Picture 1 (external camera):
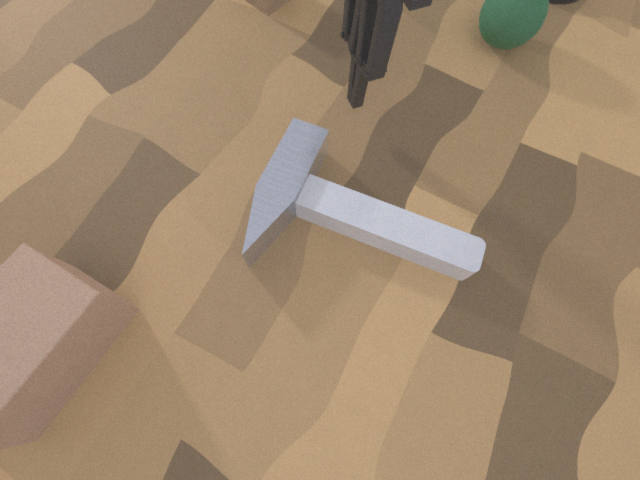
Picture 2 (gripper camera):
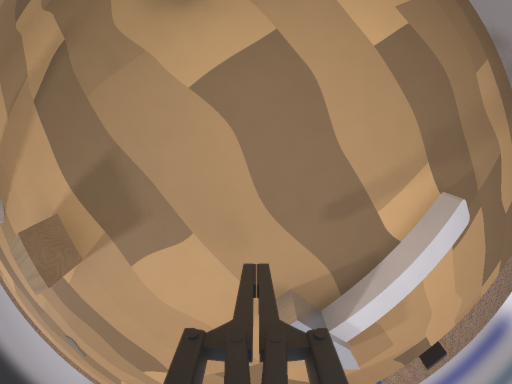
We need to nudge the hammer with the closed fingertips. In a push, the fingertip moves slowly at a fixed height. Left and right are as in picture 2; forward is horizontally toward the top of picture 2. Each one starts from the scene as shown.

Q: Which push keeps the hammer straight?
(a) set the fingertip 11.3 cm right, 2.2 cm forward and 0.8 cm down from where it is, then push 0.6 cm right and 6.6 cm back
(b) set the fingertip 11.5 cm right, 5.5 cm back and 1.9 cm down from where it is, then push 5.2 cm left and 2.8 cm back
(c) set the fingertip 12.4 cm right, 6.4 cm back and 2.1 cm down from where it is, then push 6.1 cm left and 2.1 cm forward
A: (b)

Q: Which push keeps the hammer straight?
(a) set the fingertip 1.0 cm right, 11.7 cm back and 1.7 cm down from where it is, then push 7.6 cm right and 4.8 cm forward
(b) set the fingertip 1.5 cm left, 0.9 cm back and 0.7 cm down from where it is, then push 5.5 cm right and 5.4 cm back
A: (b)

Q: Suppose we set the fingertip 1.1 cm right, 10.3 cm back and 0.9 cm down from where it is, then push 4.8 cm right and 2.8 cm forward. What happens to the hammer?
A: It slides along with almost no turn.

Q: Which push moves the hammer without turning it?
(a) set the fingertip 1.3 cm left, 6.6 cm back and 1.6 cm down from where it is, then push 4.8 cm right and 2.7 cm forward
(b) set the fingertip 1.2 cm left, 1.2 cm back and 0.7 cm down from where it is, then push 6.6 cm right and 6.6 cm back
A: (b)

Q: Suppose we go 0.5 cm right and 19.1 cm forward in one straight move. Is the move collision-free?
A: Yes.

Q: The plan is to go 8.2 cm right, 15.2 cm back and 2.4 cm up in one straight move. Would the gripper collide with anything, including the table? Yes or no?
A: Yes
